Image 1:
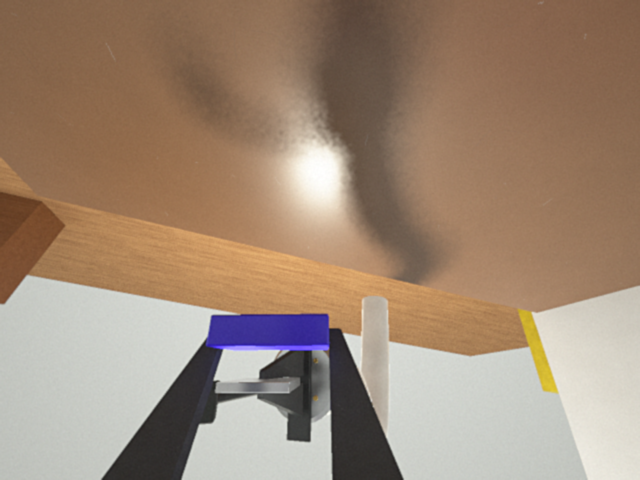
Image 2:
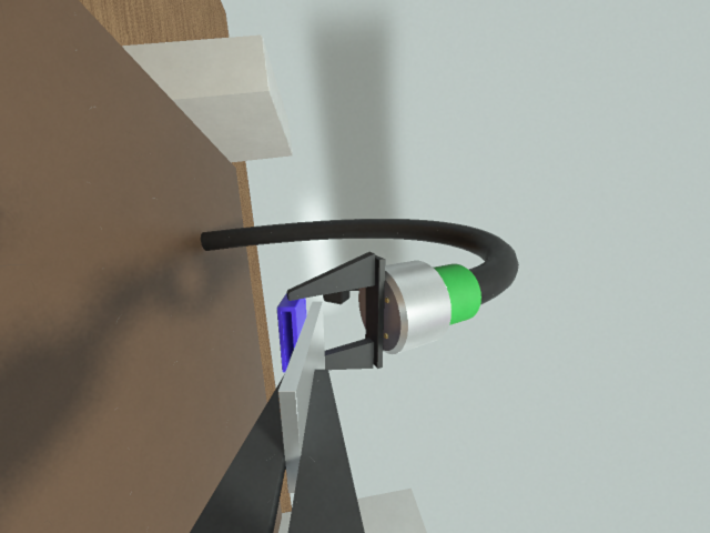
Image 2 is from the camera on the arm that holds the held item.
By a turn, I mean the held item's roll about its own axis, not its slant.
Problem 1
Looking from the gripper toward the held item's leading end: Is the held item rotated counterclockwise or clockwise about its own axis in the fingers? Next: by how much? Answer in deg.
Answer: 0°
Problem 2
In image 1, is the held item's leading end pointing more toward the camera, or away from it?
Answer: toward
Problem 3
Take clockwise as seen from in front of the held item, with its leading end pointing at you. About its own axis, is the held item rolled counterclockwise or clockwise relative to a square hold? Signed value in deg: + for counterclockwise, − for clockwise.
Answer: 0
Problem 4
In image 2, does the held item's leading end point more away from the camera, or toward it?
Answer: away
